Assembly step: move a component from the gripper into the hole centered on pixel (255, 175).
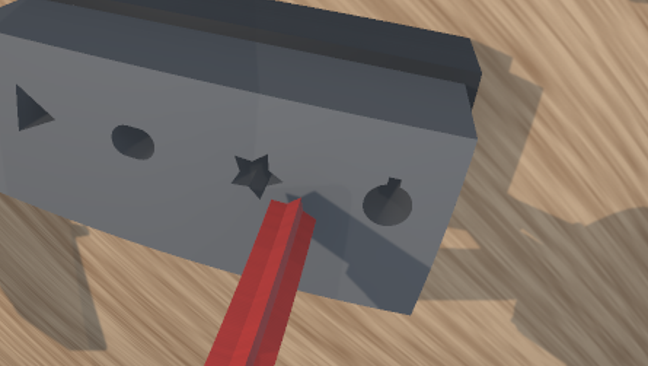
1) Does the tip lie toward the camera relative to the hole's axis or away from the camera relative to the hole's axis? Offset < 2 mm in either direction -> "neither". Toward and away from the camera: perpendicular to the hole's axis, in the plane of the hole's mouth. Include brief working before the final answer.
Tip at (291, 213), hole at (255, 175)
Gap along the axis ≈ 4.1 mm
Pushed straight in, it lands at (294, 203)
Its miss has a component of 10.6 px away from the camera
Scale that way ≈ 3.36 px/mm
Offset = 10.6 / 3.36 = 3.2 mm
Answer: away
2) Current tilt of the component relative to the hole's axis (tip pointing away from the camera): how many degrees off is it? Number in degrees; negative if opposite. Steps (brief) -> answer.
If it were straight, the component would be seen about 37° from end-on
It's seen about 41° from end-on
Its rear end leans 41 - 37 = 4° away from the camera, so its tip points toward the camera
Answer: -4
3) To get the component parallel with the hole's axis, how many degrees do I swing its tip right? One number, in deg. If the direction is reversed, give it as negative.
2
